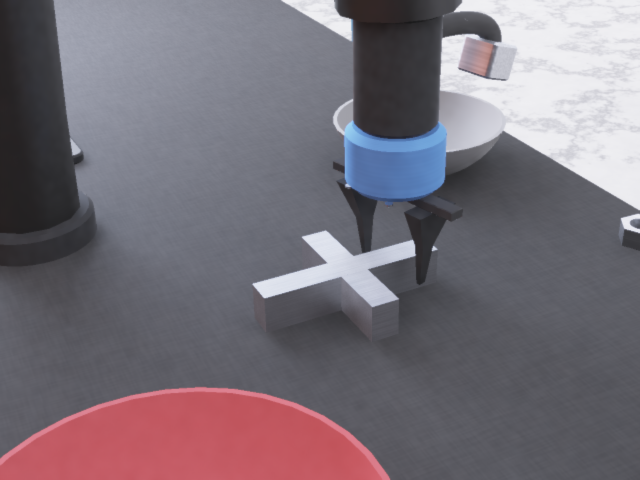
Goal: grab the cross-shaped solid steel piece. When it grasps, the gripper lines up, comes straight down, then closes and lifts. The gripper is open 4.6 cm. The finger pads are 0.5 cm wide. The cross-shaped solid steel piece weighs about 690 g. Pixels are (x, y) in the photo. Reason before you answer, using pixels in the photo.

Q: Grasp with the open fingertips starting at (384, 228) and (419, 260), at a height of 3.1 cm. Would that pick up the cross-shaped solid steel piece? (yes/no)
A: Way in: clear.
Between the pads: nothing. They close 0.7 cm short of it.
Answer: no
